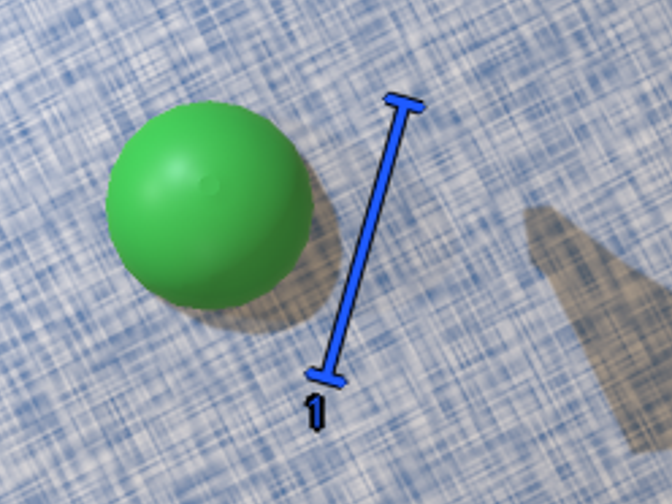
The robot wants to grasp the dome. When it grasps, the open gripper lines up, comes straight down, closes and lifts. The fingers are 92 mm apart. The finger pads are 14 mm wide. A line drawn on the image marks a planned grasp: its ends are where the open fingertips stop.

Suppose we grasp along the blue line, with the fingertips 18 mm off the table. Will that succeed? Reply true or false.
false
